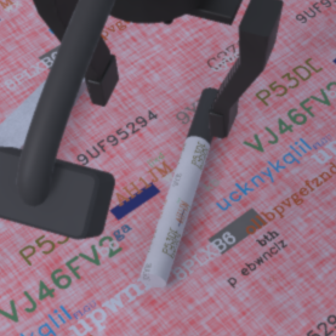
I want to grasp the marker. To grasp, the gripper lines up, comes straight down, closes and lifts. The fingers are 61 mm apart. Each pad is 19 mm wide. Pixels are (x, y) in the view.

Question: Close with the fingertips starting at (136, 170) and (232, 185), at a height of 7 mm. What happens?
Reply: It's held firmly, and lifts cleanly.
